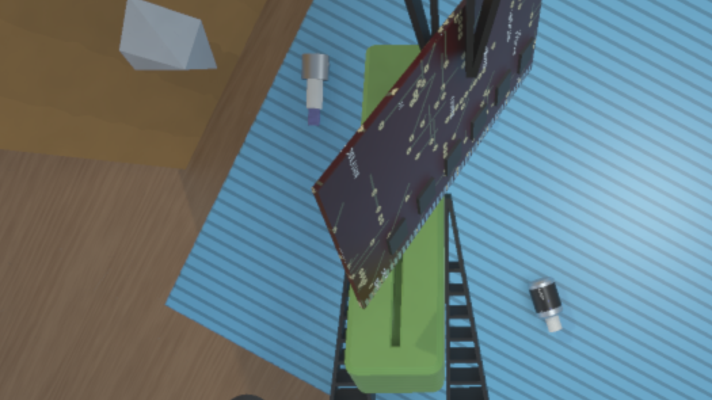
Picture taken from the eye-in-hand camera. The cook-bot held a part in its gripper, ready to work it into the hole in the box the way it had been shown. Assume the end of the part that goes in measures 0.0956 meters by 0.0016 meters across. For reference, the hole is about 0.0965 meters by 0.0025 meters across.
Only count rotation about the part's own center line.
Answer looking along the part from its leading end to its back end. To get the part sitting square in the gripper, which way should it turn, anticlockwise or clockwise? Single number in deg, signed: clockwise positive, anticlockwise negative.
+31
